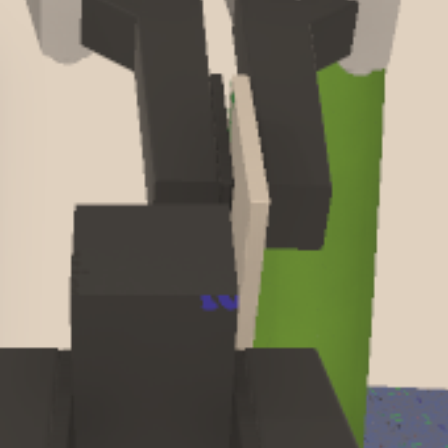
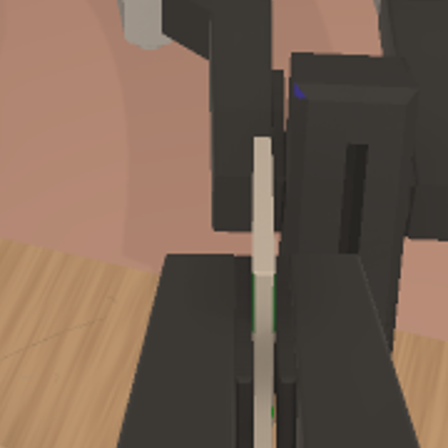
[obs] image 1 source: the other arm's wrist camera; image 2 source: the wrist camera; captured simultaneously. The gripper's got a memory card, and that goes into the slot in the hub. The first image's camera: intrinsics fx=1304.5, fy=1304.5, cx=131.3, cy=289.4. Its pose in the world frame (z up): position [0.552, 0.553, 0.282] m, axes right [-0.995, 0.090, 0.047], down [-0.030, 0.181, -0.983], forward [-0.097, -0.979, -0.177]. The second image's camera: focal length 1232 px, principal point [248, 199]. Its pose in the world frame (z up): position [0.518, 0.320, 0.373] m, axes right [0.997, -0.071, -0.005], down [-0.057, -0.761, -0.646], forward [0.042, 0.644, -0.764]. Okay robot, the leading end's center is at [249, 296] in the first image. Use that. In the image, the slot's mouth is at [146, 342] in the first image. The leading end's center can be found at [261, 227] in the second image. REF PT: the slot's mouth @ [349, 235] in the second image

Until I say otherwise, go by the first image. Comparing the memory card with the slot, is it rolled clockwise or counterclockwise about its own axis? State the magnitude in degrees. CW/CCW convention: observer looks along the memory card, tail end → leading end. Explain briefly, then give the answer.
Across its leading end, its midline runs from [239, 296] to [258, 297]
Matched to the slot, that would run from [239, 296] to [258, 296]
So it's rolled about 2° counterclockwise
So: 2 degrees counterclockwise
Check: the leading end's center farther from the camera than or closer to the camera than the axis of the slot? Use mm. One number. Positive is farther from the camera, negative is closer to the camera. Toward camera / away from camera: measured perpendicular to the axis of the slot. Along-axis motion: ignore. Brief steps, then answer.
The first image: leading end at [249, 296], slot at [146, 342]
The second image: leading end at [261, 227], slot at [349, 235]
Let g be the gap along the axis, d the offset away from the first image's camera, and s the offset to the right in the first image
s ≈ 11.5 mm
In the first image it looks 4.9 mm out along the axis: 0.65 g - 0.76 d + 0.05 s = 4.9
In the second image it looks -3.1 mm out along the axis: 0.41 g + 0.86 d - 0.3 s = -3.1
Solving: g = 4.6 mm, d = -1.8 mm
So: -1.8
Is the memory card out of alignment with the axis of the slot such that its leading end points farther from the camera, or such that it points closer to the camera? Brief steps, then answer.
Leading end at [249, 296]
20 mm back along its center line: [237, 205]
If it were straight, that would be at [237, 194]
The difference has a component of 11.0 px farther from the camera
At about 6.76 px/mm, that's 11.0 / 6.76 = 1.6 mm
Its tail end leans asin(1.6 / 20) = 5° that way, so its leading end points closer to the camera
So: Closer
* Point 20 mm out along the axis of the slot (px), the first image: [144, 234]
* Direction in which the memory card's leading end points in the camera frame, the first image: [0.00, 0.55, -0.83]
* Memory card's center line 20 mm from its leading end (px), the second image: [262, 314]
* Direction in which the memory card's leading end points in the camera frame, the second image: [0.00, -0.45, 0.90]
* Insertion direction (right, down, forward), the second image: [0.00, -0.37, 0.93]
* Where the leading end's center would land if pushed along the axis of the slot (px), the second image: [261, 212]
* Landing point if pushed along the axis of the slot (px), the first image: [252, 323]
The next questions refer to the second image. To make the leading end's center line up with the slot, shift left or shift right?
Right
